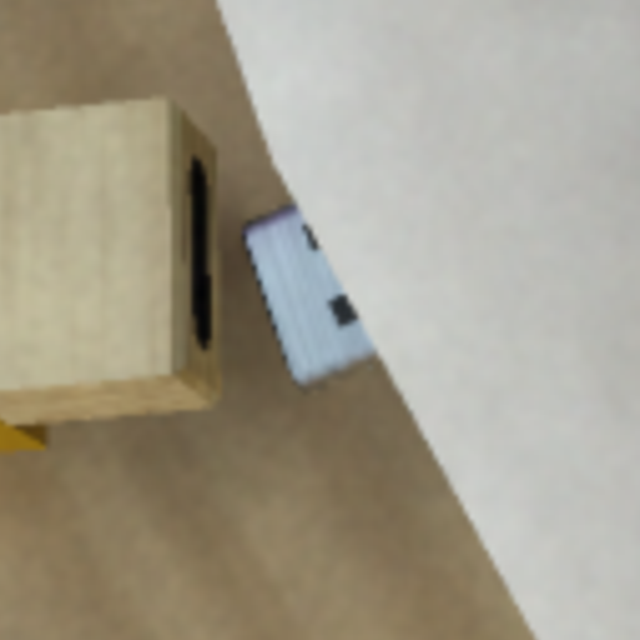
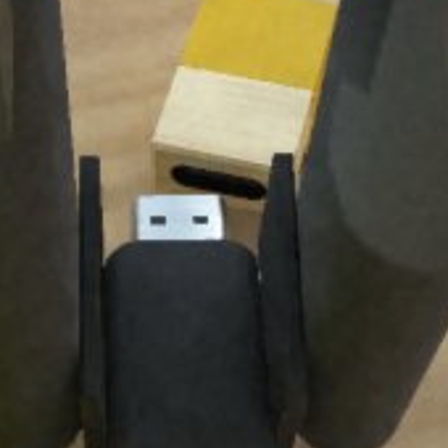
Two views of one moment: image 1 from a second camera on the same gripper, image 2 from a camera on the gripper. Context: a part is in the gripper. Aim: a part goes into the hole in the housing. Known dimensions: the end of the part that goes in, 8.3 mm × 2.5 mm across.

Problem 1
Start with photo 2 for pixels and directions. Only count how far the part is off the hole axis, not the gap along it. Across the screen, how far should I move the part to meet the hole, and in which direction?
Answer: 2.8 mm to the right
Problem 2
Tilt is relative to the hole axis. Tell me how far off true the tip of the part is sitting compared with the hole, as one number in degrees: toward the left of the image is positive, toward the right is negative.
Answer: 15°
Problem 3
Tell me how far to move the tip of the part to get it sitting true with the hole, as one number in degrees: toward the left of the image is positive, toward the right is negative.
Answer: -15°
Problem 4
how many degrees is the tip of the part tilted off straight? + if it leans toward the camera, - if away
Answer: -11°
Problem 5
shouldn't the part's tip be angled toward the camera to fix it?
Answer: yes
